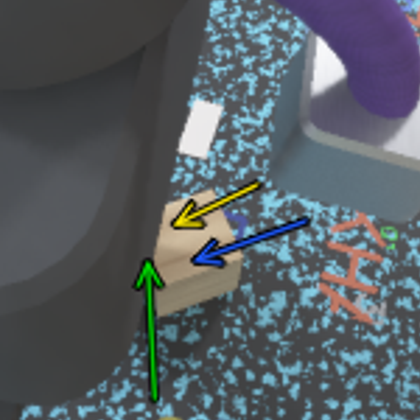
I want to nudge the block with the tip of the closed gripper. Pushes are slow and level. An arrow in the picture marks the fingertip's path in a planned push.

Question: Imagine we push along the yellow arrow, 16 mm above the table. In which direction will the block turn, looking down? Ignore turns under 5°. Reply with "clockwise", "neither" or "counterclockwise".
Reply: counterclockwise
